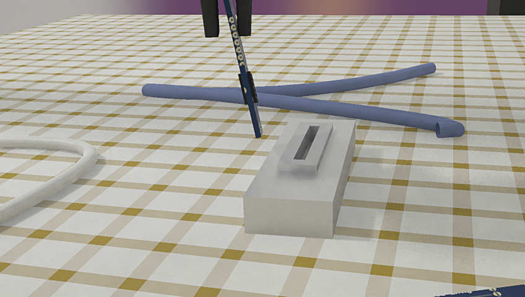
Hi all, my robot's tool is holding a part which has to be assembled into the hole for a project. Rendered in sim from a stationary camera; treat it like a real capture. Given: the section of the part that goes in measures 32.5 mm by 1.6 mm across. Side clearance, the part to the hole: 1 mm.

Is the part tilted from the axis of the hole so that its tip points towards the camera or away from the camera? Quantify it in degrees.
towards, 15 degrees

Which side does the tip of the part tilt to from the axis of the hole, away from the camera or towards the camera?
towards

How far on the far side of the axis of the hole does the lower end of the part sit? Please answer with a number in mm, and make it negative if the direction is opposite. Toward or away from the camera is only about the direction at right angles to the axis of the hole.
-11

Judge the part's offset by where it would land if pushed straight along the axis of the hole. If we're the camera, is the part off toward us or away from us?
toward us

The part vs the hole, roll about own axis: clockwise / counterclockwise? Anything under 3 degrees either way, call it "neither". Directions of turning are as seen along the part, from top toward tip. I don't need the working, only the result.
counterclockwise

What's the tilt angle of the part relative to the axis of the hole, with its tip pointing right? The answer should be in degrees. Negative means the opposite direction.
+12

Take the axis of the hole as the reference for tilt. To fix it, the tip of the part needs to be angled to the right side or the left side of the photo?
It needs to be angled to the left side.

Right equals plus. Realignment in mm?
15 mm
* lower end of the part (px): [259, 135]
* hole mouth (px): [307, 141]
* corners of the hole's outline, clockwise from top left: [309, 125], [320, 126], [305, 159], [293, 159]
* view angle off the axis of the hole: 71 degrees
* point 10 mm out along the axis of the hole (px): [307, 112]
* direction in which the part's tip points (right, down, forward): [0.23, 0.97, 0.06]
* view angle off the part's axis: 88 degrees
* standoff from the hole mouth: 6 mm
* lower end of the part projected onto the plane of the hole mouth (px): [260, 153]
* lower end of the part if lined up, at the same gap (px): [307, 123]
